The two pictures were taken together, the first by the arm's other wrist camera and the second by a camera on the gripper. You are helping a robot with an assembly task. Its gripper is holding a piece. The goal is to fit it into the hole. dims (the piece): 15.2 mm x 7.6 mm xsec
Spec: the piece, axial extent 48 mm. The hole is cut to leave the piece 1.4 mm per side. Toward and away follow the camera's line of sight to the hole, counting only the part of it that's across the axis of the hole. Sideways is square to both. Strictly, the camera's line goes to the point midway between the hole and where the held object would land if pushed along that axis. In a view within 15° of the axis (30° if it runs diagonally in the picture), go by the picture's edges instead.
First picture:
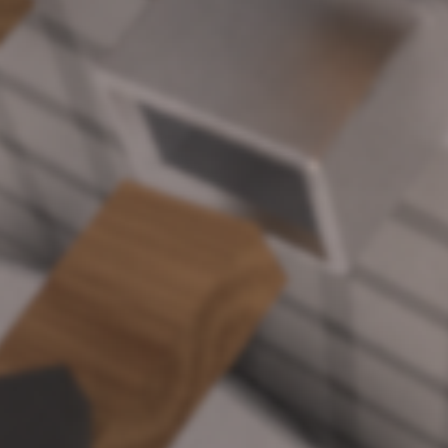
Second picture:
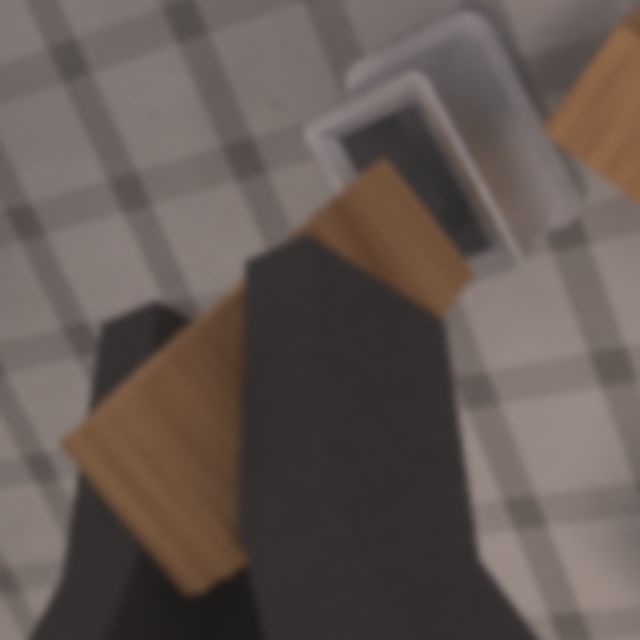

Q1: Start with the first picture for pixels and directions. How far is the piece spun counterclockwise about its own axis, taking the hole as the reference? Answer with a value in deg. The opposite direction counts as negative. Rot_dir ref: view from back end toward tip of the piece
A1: 10.8
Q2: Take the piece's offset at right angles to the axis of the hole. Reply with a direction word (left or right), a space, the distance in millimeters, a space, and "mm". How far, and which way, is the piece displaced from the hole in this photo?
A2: right 2 mm
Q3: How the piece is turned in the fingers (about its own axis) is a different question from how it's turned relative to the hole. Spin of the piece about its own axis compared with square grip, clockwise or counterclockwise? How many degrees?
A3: 10.8 degrees counterclockwise
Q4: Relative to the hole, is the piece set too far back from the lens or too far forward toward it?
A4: Too far forward toward the lens, 1 mm.
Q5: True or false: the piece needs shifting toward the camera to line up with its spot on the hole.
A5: False
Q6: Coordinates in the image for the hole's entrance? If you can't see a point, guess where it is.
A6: (218, 175)
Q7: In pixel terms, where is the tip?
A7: (205, 227)
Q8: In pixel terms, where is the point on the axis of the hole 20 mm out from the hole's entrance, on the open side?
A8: (78, 355)
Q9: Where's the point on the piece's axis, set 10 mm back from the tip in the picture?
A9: (137, 320)
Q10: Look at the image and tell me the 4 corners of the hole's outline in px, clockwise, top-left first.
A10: (121, 102), (292, 176), (314, 249), (153, 175)
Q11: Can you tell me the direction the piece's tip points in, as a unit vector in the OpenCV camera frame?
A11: [0.57, -0.78, 0.25]
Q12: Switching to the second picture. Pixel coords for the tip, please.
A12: (405, 233)
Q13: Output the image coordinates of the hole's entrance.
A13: (410, 198)
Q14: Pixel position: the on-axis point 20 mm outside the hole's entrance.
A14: (336, 277)
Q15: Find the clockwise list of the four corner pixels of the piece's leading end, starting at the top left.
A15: (335, 194), (384, 157), (476, 274), (424, 306)
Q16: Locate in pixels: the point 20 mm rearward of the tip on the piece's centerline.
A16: (321, 323)
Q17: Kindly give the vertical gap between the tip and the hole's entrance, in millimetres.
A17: 5
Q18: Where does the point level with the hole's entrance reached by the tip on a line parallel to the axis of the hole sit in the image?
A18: (421, 215)
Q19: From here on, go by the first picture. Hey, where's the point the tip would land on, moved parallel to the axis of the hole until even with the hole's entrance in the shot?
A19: (238, 184)
